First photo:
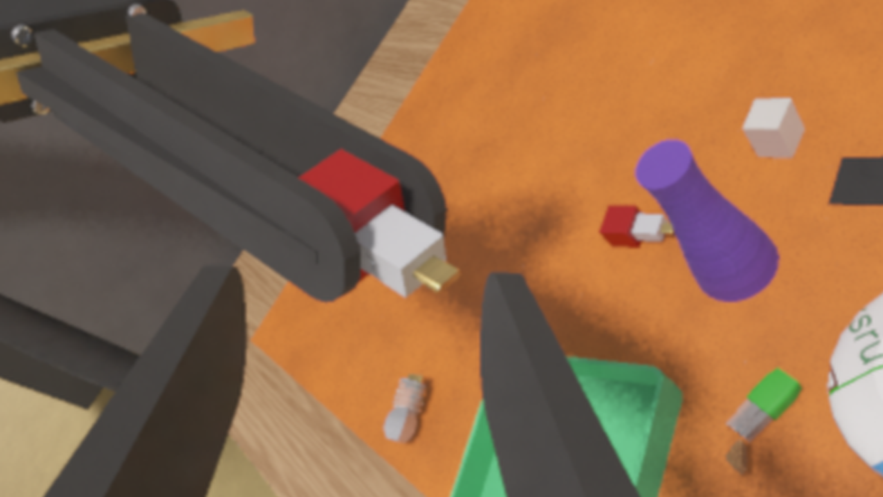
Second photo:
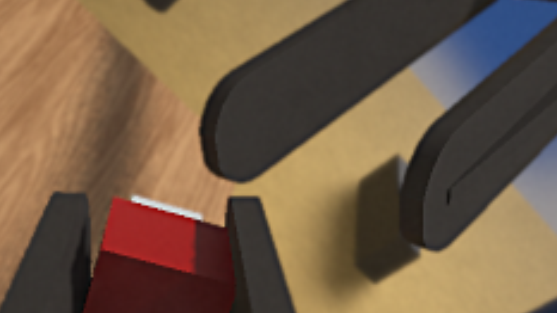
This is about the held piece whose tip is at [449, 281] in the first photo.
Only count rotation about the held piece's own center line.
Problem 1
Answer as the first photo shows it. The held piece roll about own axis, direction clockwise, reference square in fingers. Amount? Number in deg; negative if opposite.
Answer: -14.9

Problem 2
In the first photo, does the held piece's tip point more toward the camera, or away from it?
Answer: toward

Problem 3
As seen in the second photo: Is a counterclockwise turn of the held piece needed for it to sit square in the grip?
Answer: yes
